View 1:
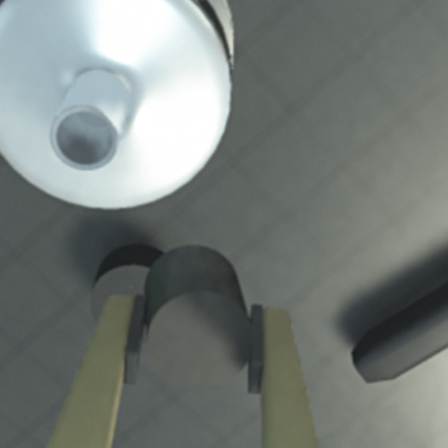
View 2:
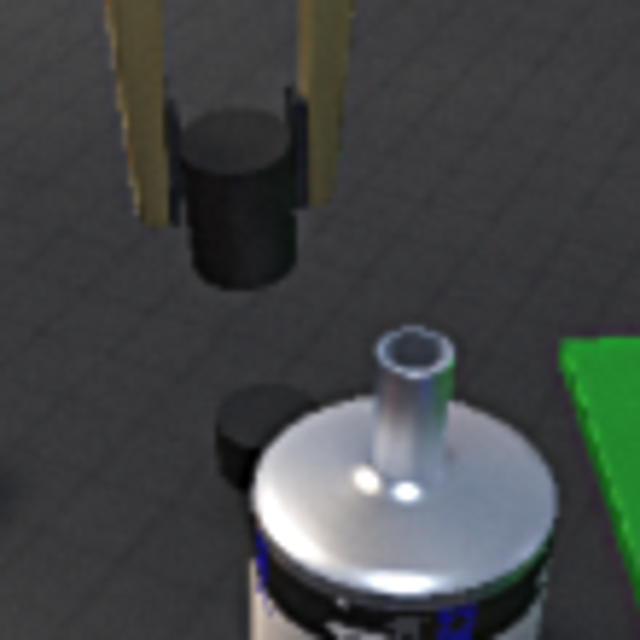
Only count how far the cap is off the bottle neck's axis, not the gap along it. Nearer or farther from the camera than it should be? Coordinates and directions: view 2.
farther

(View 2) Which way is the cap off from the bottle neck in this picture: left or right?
left

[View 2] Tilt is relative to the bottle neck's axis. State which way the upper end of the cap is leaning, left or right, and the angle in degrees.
Left, 3.3 degrees

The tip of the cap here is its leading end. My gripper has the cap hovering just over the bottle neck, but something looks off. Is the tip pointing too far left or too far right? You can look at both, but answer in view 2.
Too far right.

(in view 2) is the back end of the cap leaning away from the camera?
no
